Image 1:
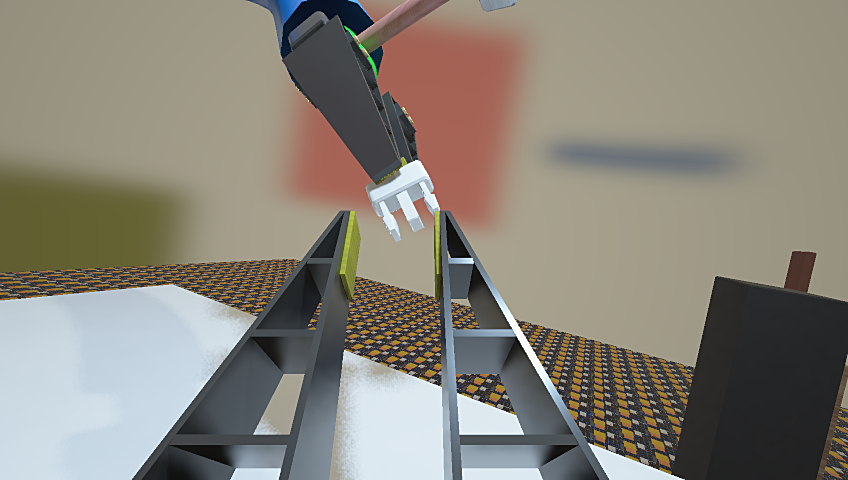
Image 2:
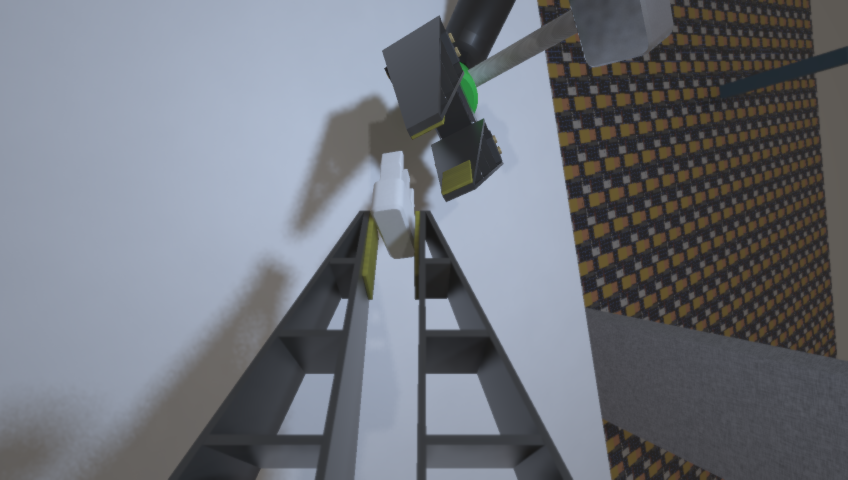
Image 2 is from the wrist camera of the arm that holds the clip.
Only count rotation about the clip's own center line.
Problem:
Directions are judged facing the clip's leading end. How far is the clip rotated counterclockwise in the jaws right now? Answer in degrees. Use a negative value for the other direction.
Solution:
-11
